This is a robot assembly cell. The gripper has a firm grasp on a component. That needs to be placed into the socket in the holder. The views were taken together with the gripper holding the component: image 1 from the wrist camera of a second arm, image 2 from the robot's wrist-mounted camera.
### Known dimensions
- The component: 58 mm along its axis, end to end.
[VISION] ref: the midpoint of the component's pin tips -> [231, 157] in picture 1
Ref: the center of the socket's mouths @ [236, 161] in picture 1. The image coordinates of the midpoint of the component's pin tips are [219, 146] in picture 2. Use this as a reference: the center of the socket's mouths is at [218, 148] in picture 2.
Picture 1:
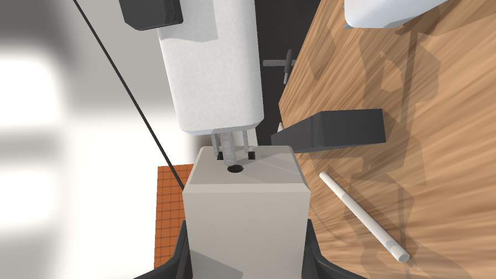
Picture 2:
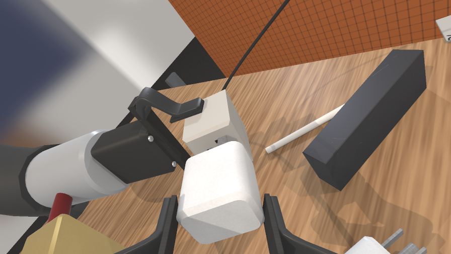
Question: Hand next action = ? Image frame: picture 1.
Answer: Swing the component's rear end 6° right, pivoting on its tip. Move the component 1.8 mm right and 2.2 mm closer to the camera. Then guide it straight in.

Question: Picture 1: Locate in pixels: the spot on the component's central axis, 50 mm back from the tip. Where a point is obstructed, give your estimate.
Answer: [211, 20]

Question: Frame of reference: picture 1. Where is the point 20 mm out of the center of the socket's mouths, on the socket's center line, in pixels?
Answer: [234, 112]

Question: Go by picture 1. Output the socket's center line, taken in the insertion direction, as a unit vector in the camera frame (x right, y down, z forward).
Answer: [0.00, 0.92, 0.38]

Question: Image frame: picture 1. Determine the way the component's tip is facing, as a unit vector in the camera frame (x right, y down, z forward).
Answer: [0.11, 0.92, 0.38]

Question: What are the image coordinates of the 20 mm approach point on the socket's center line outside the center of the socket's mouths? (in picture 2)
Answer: [219, 171]

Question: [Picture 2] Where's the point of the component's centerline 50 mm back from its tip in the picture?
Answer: [220, 209]

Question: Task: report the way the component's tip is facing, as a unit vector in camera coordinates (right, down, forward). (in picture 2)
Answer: [-0.04, -0.53, 0.85]

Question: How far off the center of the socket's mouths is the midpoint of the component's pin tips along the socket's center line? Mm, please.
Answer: 0.9 mm

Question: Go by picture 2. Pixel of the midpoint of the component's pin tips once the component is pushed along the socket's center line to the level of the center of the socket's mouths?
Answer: [219, 145]

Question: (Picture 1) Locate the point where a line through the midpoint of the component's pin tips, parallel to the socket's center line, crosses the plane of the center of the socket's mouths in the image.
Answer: [231, 158]
